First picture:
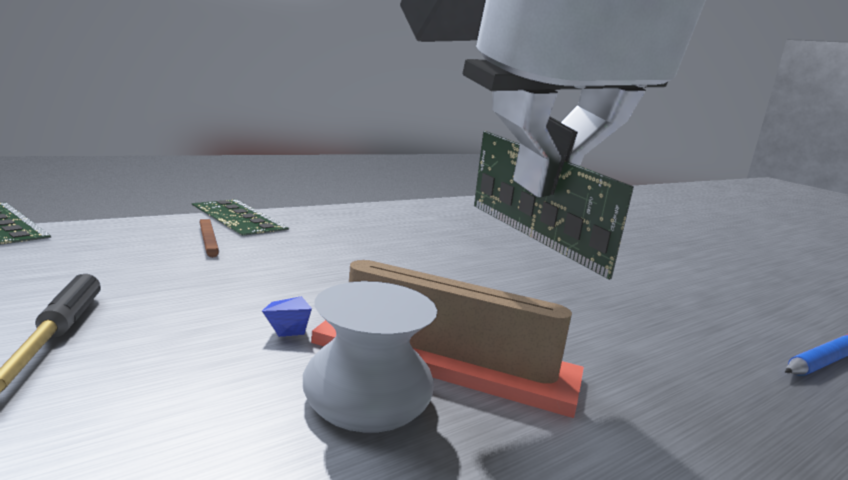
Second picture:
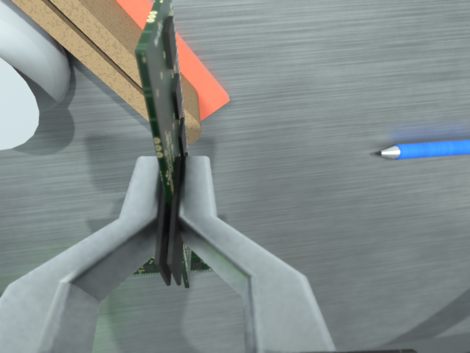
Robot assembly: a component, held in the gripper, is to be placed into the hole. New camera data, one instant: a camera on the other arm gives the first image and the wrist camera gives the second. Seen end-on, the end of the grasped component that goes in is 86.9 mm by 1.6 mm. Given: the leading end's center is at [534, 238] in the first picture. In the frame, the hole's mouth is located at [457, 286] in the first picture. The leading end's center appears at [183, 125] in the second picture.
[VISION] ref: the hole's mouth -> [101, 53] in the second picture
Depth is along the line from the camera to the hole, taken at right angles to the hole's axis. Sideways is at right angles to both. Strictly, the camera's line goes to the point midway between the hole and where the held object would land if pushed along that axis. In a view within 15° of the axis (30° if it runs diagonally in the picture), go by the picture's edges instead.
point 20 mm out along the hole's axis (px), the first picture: [463, 245]
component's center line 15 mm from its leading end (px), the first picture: [539, 207]
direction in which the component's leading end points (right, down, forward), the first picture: [-0.08, 0.91, 0.40]
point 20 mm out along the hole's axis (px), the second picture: [89, 78]
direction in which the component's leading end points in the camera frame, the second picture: [-0.04, -0.73, 0.68]
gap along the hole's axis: 26.0 mm
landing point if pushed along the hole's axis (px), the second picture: [183, 89]
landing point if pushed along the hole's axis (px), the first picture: [524, 291]

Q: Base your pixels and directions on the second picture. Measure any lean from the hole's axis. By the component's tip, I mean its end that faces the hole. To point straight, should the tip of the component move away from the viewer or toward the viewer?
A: away

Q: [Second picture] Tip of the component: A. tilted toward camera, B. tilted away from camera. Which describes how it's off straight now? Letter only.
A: A

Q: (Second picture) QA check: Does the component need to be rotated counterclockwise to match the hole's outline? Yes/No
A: Yes

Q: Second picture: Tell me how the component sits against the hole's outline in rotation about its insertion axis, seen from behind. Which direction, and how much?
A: Clockwise, 37 degrees

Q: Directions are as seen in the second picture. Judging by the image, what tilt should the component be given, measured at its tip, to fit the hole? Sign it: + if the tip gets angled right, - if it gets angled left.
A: -3°

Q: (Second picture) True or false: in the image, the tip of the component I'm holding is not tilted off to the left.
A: True

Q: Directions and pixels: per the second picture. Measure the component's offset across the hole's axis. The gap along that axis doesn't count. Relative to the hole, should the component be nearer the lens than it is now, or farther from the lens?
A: Nearer

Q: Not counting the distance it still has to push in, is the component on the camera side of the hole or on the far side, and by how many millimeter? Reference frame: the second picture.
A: On the far side, 4.9 mm.

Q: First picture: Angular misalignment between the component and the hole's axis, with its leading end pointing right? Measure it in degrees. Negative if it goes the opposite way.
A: 1
